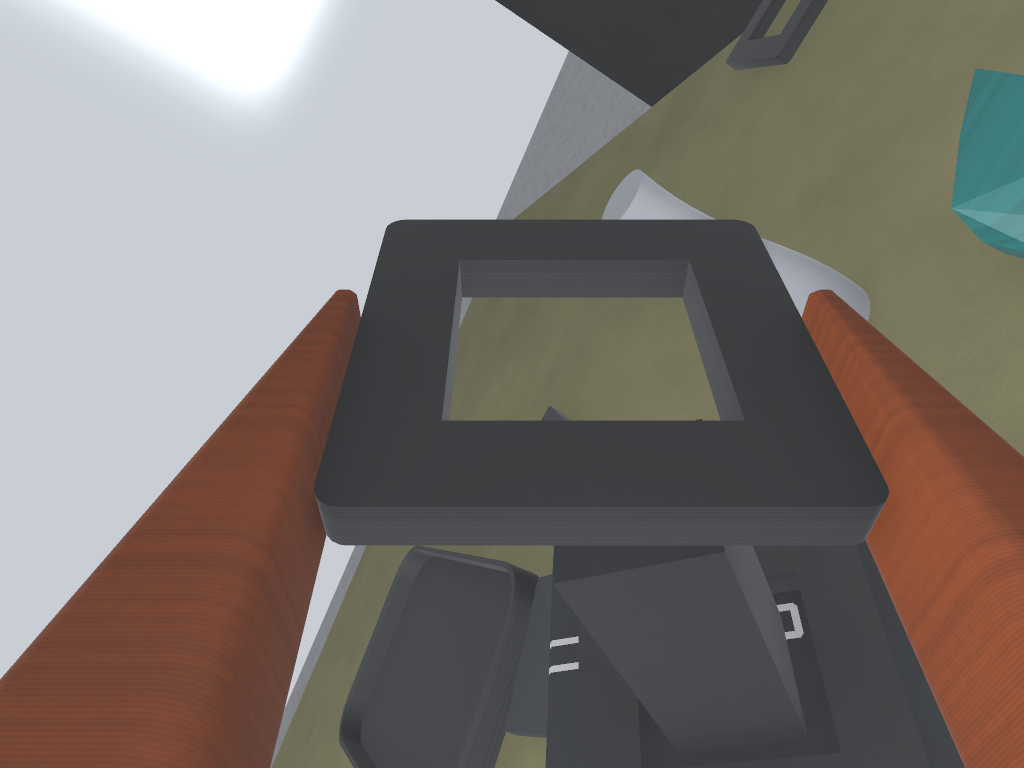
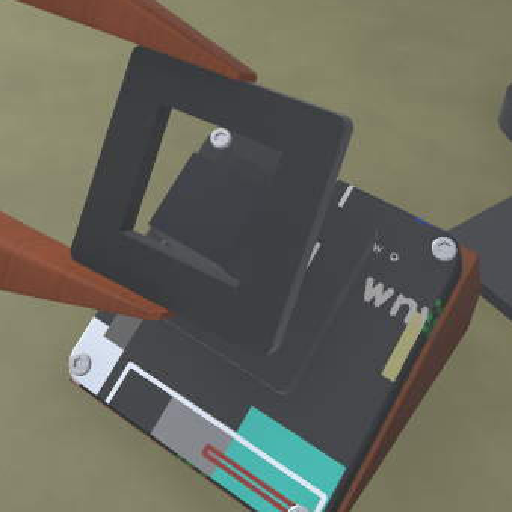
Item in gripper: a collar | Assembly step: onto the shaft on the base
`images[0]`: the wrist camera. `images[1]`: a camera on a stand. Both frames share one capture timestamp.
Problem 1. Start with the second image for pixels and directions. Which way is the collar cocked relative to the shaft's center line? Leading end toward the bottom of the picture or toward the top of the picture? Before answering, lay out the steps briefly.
Leading end at (209, 192)
10 mm back along its center line: (189, 194)
If it were straight, that would be at (197, 176)
The difference has a component of 15.3 px toward the bottom of the picture
At about 4.26 px/mm, that's 15.3 / 4.26 = 3.6 mm
Its tail end leans asin(3.6 / 10) = 21° that way, so its leading end points toward the top of the picture
=> Up

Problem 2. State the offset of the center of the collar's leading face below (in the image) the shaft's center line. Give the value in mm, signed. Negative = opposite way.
3.7

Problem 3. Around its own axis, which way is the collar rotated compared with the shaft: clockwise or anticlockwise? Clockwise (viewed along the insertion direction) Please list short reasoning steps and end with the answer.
Across its leading end, its midline runs from (173, 302) to (246, 79)
Matched to the shaft, that would run from (166, 298) to (254, 82)
So it's rolled about 4° anticlockwise
=> Anticlockwise

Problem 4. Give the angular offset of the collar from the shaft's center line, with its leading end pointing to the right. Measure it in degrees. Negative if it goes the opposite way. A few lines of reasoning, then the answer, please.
Leading end at (209, 192)
10 mm back along its center line: (189, 194)
If it were straight, that would be at (197, 176)
The difference has a component of 9.2 px to the left
At about 4.39 px/mm, that's 9.2 / 4.39 = 2.1 mm
Its tail end leans asin(2.1 / 10) = 12° that way, so its leading end points to the right
=> 12

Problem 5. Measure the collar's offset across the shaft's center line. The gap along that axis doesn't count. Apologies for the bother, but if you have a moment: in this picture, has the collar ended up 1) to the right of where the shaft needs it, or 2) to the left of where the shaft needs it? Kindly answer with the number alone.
1

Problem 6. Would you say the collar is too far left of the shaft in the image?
No
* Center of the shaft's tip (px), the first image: (630, 497)
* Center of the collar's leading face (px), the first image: (579, 368)
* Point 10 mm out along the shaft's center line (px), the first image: (605, 450)
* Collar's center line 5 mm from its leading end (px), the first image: (581, 337)
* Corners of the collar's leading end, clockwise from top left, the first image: (393, 255), (742, 255), (876, 547), (320, 547)
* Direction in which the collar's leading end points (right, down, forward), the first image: [0.00, 0.76, 0.65]
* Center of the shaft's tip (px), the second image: (205, 206)
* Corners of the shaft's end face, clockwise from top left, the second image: (193, 151), (265, 188), (219, 265), (147, 223)
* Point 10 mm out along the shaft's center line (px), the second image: (194, 192)
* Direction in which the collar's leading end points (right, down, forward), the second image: [0.48, 0.06, 0.88]
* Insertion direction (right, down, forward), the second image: [0.31, 0.45, 0.84]
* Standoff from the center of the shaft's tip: 18.4 mm
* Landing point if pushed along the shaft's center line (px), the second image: (229, 217)
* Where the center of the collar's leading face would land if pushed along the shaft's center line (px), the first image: (626, 458)
